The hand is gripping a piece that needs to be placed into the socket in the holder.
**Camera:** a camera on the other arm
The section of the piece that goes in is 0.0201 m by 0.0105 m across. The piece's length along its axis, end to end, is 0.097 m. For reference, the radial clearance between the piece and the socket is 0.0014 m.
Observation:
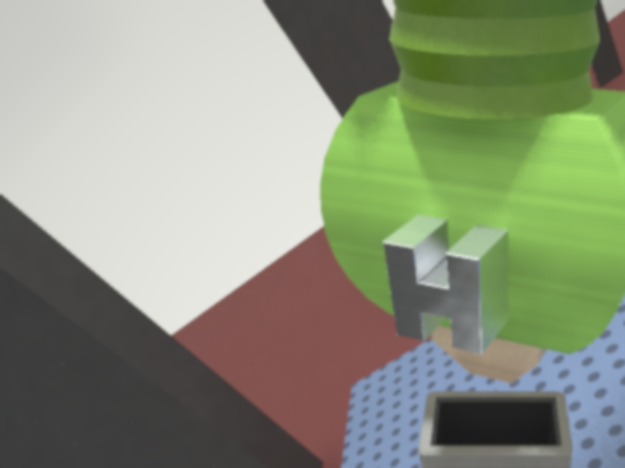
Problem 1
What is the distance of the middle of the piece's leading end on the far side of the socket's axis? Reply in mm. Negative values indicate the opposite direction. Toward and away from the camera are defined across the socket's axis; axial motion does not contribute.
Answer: 5
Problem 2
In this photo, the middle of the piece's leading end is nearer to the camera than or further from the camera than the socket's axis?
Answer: Further
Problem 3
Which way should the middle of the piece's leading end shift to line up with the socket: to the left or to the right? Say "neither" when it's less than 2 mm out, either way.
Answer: neither
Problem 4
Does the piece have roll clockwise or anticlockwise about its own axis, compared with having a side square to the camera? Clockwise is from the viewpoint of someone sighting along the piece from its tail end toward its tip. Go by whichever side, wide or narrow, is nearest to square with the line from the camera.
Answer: Clockwise
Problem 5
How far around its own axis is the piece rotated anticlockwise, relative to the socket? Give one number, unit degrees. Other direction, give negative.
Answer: -22.3
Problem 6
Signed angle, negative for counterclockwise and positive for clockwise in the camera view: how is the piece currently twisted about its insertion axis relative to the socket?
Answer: 22.3°
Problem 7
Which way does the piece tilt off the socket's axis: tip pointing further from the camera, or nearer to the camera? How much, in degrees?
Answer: 0.0°
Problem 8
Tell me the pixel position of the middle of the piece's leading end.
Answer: (495, 372)
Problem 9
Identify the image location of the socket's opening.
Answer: (495, 419)
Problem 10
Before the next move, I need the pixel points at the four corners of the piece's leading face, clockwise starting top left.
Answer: (479, 361), (519, 370), (511, 383), (470, 373)
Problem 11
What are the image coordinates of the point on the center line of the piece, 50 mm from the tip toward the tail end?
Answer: (494, 31)
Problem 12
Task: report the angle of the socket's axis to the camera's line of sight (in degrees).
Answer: 50.0°
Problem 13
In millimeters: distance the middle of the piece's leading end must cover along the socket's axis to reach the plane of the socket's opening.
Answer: 8 mm
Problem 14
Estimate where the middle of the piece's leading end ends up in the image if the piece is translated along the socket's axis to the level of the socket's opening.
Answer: (495, 403)
